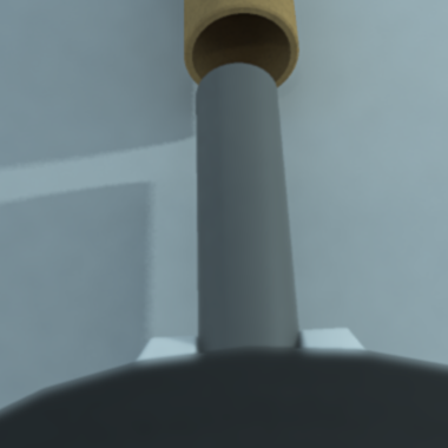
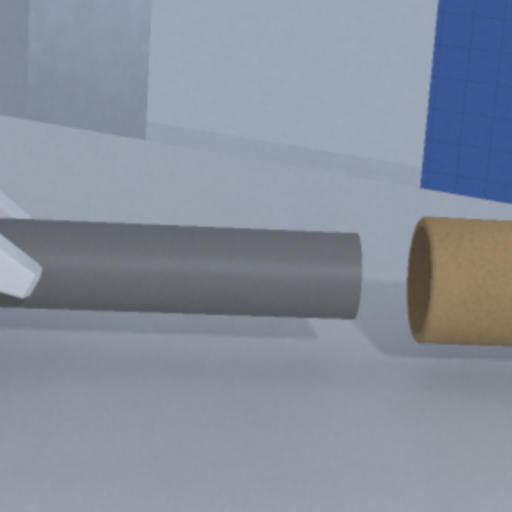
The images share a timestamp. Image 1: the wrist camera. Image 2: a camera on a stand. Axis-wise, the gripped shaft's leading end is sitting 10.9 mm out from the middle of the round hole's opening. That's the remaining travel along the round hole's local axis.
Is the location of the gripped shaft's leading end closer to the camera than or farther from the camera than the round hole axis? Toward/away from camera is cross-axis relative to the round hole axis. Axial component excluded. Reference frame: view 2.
Farther
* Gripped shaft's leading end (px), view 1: (236, 96)
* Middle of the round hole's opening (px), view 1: (241, 55)
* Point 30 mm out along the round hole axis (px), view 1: (248, 172)
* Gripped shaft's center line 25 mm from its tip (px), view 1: (241, 200)
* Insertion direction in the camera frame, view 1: [-0.01, -0.83, 0.55]
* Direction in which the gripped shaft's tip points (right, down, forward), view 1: [-0.01, -0.84, 0.55]
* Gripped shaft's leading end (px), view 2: (354, 276)
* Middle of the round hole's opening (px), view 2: (419, 279)
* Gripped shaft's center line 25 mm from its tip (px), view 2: (208, 270)
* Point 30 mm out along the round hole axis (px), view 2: (244, 272)
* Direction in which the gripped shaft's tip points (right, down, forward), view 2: [0.99, 0.04, 0.14]
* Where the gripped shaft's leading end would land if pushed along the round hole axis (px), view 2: (417, 278)
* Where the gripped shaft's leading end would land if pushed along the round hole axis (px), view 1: (234, 57)
